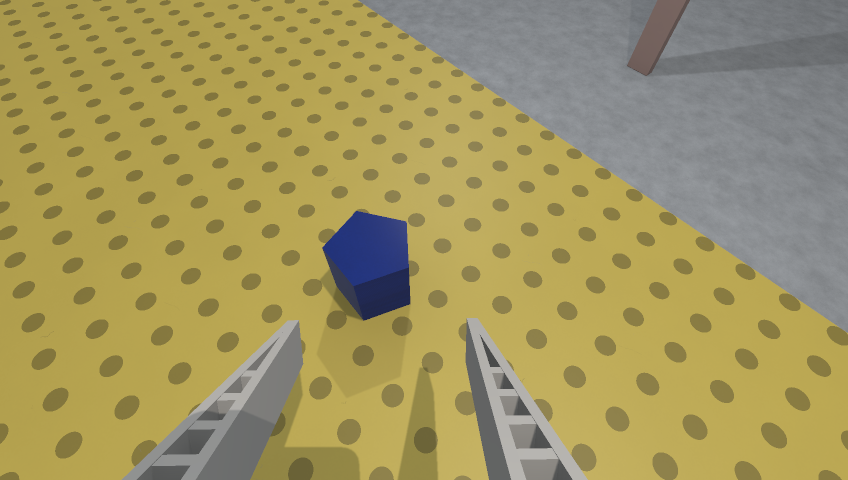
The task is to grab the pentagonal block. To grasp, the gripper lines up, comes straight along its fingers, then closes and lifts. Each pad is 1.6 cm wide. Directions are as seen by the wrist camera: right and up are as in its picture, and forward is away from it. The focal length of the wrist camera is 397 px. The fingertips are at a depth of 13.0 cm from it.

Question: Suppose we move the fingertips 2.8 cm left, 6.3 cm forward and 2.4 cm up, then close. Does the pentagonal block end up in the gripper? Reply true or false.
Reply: false

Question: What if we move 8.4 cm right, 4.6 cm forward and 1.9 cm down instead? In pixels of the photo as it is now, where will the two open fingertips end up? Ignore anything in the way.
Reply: (522, 358) and (643, 356)

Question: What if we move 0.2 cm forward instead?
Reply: (303, 340) and (465, 338)
